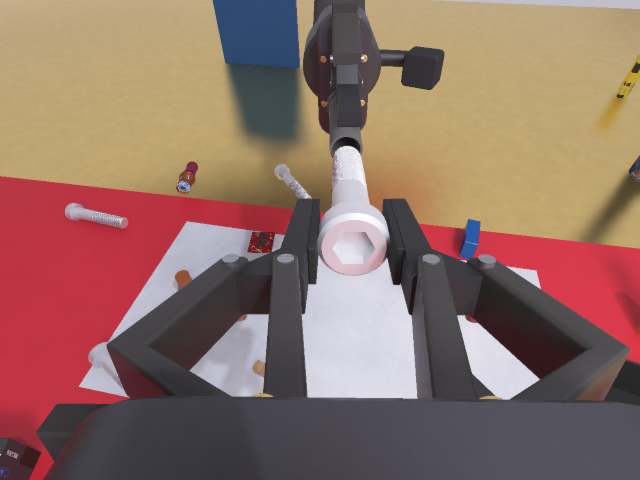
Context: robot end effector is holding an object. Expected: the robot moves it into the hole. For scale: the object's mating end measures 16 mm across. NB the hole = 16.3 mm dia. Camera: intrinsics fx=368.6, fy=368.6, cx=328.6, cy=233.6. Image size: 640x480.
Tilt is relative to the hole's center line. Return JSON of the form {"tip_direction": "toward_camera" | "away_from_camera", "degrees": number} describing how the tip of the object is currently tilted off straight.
{"tip_direction": "away_from_camera", "degrees": 13}
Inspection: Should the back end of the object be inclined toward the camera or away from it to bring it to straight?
The back end should be inclined 13° away from the camera.
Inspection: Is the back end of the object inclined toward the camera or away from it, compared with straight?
The back end is inclined 13° toward the camera.
